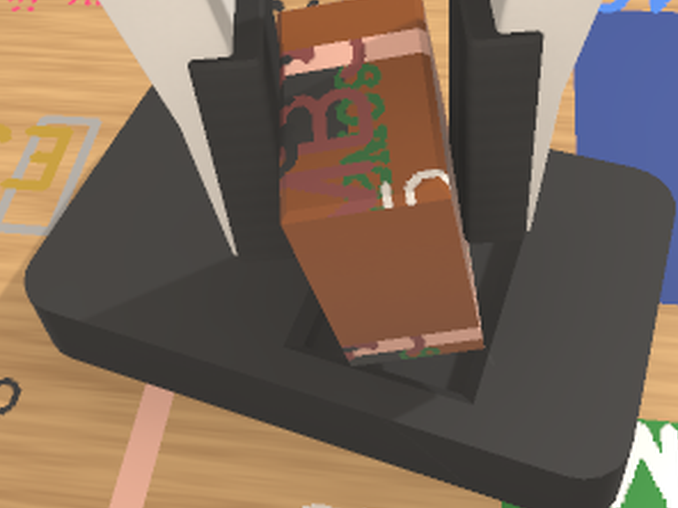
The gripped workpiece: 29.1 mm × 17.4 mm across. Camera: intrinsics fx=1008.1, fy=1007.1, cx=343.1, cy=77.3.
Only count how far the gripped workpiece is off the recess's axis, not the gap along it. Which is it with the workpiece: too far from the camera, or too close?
Too close to the camera, 5 mm.

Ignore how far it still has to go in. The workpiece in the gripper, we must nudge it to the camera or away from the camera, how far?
Away from the camera, 5 mm.

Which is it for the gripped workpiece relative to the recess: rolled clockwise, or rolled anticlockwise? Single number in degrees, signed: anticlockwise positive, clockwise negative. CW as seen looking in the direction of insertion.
23

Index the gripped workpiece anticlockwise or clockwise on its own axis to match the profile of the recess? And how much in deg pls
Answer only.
clockwise, 23 degrees

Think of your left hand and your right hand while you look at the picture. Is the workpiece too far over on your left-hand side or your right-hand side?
It's too far over on the left-hand side.

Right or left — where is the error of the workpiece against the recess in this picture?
Left

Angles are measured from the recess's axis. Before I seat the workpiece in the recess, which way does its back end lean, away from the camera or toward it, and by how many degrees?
Toward the camera, by 7 degrees.

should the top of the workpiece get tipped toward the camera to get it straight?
no

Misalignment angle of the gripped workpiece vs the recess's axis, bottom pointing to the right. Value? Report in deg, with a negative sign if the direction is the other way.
7

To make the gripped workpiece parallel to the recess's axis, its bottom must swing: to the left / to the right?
left
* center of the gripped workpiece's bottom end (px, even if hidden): (407, 260)
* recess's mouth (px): (419, 259)
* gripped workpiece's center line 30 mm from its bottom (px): (369, 139)
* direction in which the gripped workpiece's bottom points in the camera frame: [0.20, 0.60, 0.77]
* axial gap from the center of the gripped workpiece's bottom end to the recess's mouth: 7 mm
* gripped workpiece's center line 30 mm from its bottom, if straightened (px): (399, 113)
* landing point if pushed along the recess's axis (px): (408, 287)
